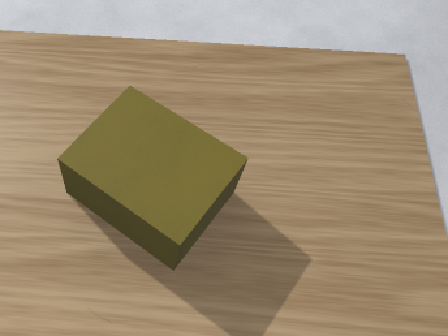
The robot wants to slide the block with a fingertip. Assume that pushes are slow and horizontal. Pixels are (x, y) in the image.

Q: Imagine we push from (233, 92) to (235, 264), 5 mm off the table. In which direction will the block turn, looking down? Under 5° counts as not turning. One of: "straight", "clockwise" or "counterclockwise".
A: clockwise

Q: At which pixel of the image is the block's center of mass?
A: (151, 176)

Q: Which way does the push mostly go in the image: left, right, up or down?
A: down
